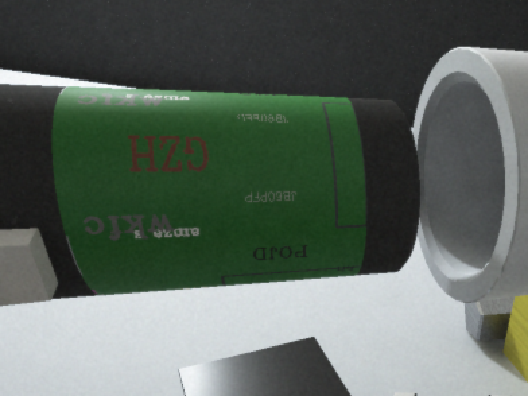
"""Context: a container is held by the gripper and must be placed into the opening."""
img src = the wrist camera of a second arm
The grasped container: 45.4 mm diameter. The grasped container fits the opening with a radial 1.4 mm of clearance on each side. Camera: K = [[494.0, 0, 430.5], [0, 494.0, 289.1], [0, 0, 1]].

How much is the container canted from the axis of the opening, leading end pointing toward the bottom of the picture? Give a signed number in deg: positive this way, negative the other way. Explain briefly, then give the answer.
Leading end at [395, 189]
50 mm back along its center line: [193, 193]
If it were straight, that would be at [193, 197]
The difference has a component of 4.2 px toward the top of the picture
At about 4.34 px/mm, that's 4.2 / 4.34 = 1.0 mm
Its tail end leans asin(1.0 / 50) = 1° that way, so its leading end points toward the bottom of the picture
Final answer: 1

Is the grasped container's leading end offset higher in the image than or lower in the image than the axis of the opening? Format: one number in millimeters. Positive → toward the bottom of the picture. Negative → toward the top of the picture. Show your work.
Leading end at [395, 189], opening at [452, 182]
Gap along the axis ≈ 11.1 mm
Pushed straight in, it lands at [433, 187]
Its miss has a component of 4.4 px toward the bottom of the picture
Scale that way ≈ 3.8 px/mm
Offset = 4.4 / 3.8 = 1.2 mm
Final answer: 1.2

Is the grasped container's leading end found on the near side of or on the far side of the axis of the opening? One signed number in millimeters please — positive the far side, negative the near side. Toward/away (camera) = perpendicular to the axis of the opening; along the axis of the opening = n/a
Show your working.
Leading end at [395, 189], opening at [452, 182]
Gap along the axis ≈ 11.1 mm
Pushed straight in, it lands at [433, 187]
Its miss has a component of 19.1 px to the far side
Scale that way ≈ 1.52 px/mm
Offset = 19.1 / 1.52 = 12.6 mm
Final answer: 12.6

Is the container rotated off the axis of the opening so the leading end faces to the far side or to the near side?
near side
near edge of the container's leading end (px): [420, 188]
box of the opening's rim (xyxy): [418, 80, 500, 274]
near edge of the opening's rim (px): [500, 180]
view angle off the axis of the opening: 65 deg
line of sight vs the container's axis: 74 deg
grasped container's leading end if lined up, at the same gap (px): [411, 183]
